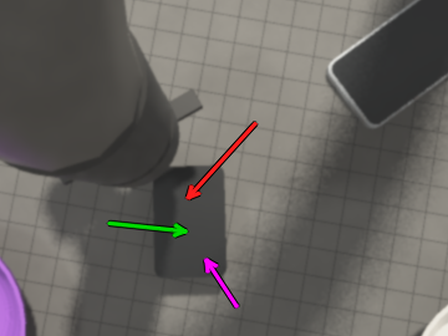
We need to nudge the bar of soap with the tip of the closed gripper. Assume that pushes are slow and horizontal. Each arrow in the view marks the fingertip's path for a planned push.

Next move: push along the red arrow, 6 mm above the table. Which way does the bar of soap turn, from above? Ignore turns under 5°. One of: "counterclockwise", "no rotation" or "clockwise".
counterclockwise
